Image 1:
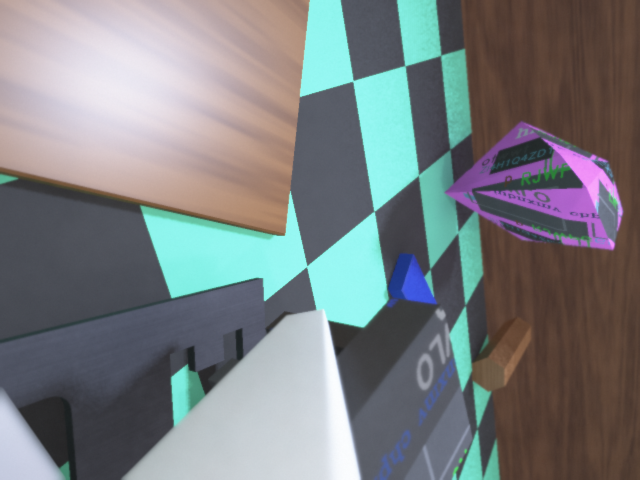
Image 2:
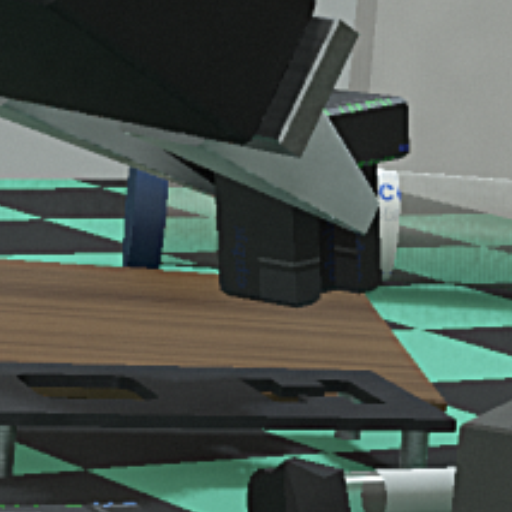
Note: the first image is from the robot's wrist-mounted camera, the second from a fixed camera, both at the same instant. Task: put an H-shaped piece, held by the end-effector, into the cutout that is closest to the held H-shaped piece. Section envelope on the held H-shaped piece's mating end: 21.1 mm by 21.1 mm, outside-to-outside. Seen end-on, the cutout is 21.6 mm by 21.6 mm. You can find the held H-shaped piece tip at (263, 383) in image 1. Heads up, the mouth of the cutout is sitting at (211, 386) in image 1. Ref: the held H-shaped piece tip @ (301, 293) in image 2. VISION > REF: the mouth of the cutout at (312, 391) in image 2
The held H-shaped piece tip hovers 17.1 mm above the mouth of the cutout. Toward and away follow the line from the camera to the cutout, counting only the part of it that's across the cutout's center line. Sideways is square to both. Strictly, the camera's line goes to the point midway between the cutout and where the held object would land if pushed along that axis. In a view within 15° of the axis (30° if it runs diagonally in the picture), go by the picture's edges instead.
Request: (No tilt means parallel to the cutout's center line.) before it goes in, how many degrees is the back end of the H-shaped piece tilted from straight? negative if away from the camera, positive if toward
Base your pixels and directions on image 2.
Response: +2.8°
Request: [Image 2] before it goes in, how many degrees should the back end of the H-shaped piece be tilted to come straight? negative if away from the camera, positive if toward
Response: -2.8°
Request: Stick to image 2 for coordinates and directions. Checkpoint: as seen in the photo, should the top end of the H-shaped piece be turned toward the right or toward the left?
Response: right
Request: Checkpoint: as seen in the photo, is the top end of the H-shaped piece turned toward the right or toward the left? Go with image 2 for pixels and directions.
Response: left
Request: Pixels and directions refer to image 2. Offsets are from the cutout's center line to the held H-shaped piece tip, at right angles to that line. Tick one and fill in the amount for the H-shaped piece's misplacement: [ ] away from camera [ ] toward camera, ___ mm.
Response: Away from camera, 4 mm
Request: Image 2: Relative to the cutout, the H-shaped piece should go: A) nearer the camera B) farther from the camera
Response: A
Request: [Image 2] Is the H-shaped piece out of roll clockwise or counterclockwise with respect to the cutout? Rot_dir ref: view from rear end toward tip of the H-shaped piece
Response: counterclockwise
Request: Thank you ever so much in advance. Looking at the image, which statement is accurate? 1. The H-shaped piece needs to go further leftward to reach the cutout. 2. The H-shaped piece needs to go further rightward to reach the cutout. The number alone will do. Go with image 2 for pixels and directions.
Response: 2
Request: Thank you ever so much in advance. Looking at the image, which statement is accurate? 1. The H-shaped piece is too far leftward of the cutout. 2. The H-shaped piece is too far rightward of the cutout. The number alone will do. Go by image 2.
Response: 1
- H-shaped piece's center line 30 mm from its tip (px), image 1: (389, 429)
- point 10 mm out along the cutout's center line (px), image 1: (244, 395)
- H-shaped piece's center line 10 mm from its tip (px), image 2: (298, 239)
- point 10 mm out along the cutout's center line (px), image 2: (317, 337)
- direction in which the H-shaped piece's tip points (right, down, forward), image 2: [0.03, 0.99, 0.12]
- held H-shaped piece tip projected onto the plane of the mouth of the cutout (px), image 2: (292, 385)
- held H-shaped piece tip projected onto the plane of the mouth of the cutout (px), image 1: (203, 368)
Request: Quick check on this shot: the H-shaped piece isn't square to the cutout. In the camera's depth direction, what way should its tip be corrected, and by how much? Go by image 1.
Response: Toward the camera, 7.0°
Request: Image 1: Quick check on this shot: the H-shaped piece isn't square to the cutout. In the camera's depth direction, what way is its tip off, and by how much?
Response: Away from the camera, 7.0°
